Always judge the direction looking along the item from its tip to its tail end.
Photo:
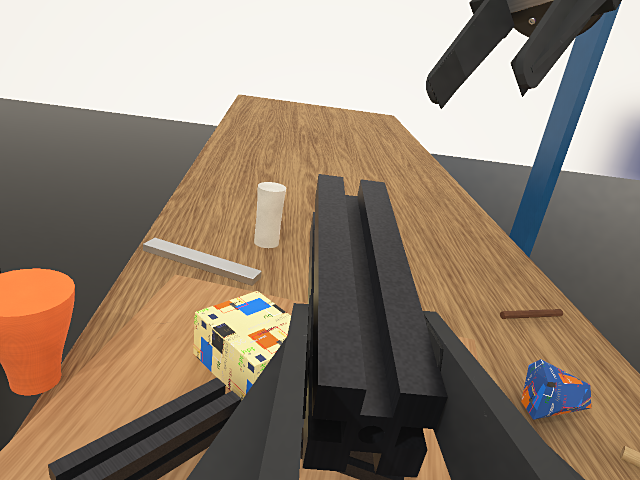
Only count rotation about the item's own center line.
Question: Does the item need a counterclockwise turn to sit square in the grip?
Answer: no
